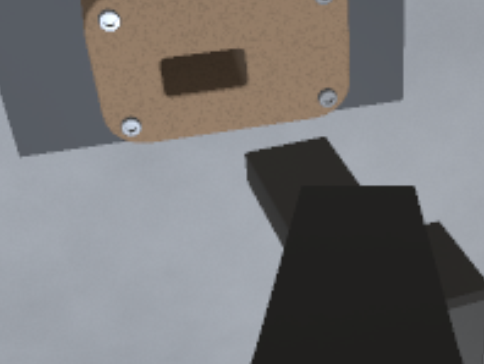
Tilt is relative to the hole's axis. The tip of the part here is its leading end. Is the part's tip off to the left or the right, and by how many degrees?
The left, 7°
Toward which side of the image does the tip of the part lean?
Left
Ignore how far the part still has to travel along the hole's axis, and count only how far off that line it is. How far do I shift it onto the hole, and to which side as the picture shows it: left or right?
10.4 mm to the left
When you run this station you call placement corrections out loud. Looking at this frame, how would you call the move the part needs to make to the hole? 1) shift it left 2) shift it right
1
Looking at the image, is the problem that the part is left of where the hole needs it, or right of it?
It's right of it.
